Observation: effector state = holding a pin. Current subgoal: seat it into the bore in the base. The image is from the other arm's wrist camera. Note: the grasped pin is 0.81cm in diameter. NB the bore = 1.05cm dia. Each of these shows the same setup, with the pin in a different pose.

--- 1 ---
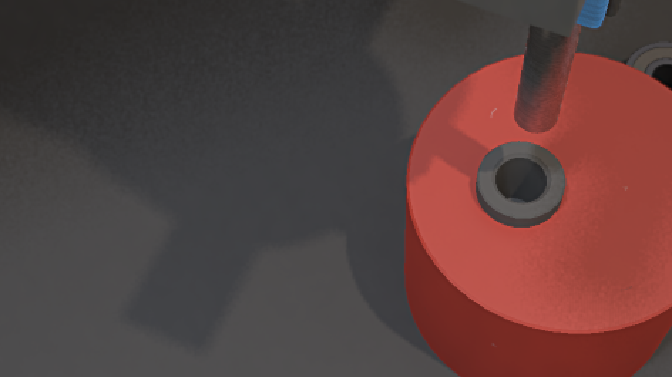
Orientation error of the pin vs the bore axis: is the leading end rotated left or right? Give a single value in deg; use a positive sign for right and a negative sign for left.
0.0

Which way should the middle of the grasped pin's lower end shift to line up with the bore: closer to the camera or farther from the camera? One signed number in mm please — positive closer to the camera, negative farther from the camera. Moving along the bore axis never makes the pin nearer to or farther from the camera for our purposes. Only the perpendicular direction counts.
0.0

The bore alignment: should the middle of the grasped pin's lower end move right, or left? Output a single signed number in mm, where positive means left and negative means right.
0.0
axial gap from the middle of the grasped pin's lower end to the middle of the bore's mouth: 24.0 mm

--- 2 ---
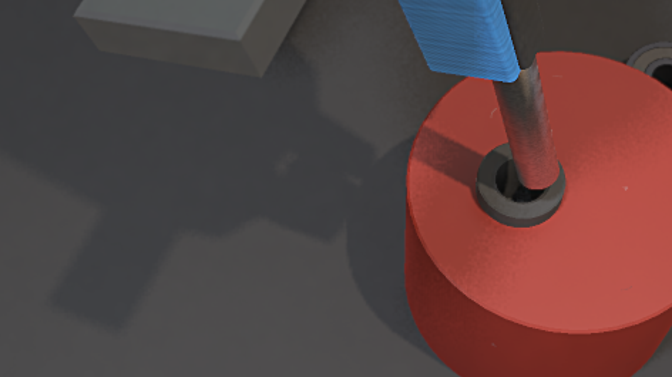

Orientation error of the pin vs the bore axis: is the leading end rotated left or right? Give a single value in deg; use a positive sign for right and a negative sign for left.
15.3

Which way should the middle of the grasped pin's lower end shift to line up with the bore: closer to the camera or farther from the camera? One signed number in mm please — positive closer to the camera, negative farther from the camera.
-2.4

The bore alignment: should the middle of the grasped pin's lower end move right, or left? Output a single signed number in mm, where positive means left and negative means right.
3.0
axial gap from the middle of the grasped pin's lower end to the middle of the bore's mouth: 7.9 mm

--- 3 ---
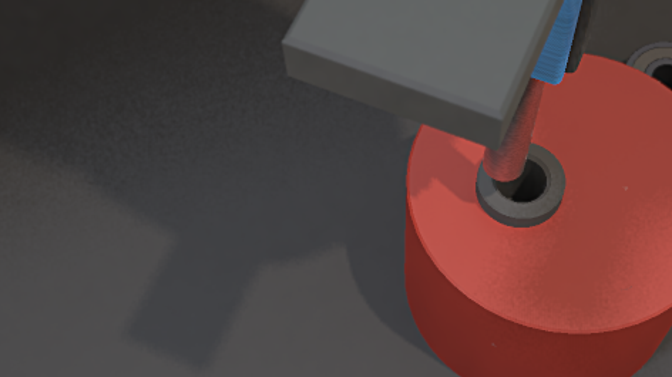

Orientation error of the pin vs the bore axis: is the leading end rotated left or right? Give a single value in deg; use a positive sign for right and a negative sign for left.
-0.7

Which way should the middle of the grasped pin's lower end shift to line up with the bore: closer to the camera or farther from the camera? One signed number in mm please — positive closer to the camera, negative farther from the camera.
-4.0

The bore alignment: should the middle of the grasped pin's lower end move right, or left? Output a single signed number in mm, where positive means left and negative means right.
-4.0
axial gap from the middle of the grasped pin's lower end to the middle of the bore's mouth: 11.2 mm

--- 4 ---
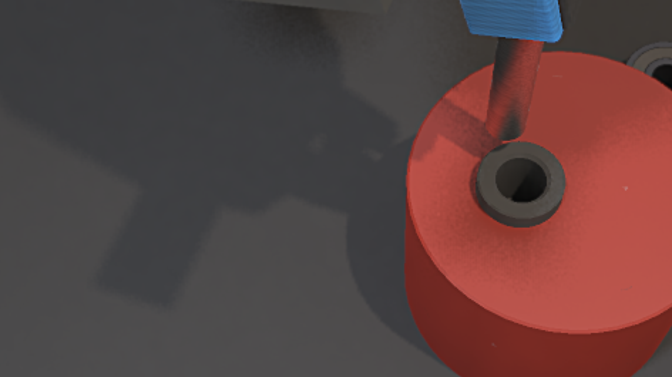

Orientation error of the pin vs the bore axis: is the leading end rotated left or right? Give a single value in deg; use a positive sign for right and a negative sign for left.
0.0

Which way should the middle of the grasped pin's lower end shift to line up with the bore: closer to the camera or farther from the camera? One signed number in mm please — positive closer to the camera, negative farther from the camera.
7.6

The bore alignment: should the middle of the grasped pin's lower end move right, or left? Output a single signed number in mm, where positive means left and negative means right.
-5.3
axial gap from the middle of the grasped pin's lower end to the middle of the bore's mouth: 7.2 mm

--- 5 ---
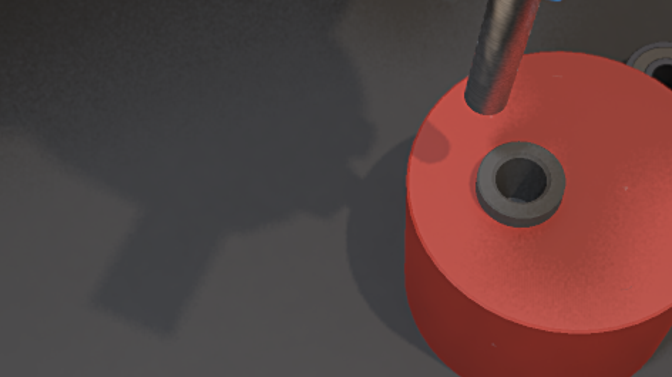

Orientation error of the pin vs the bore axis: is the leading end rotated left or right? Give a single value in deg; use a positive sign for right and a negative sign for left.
-4.6

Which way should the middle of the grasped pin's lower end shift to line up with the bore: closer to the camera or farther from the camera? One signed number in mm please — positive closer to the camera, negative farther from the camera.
1.4

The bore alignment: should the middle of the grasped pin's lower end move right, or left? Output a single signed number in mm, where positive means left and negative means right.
-9.5
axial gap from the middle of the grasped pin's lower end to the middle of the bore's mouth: 24.9 mm

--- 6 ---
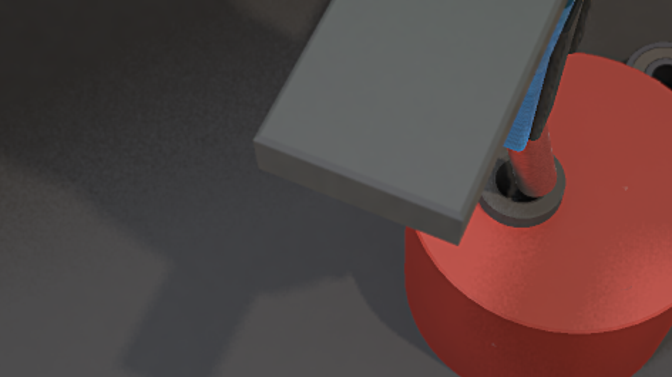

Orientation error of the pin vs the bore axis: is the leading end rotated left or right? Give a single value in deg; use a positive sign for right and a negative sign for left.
11.1

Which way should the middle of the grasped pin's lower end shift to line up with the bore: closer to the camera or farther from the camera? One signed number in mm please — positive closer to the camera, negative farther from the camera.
-1.5

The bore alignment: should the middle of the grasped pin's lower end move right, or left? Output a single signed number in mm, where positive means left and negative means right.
2.9
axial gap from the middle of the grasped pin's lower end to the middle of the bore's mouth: 3.9 mm

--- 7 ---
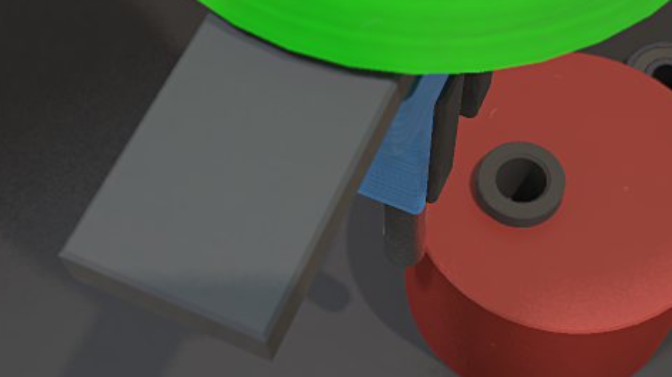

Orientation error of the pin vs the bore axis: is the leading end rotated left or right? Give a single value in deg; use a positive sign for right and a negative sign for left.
0.1

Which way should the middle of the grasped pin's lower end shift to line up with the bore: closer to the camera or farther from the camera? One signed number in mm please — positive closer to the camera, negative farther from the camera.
-19.5

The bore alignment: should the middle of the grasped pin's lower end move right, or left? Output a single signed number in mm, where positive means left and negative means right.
-21.3
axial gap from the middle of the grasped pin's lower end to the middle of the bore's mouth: 1.1 mm

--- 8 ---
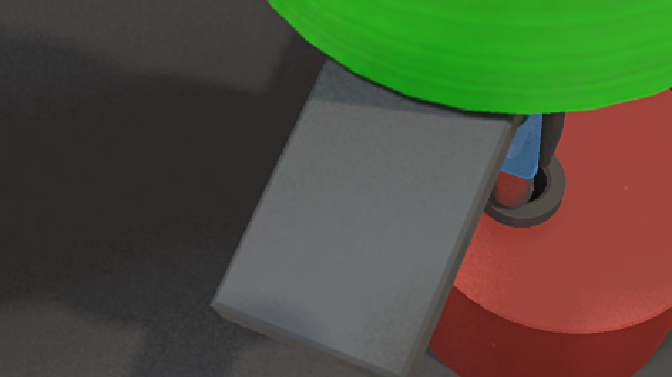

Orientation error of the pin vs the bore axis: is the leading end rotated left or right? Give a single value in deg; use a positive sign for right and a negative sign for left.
3.5

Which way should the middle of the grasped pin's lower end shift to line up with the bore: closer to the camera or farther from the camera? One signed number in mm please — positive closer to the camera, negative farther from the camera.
-3.8

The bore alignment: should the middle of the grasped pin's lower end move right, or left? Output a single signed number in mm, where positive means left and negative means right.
-1.4
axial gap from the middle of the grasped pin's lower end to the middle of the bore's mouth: 2.0 mm
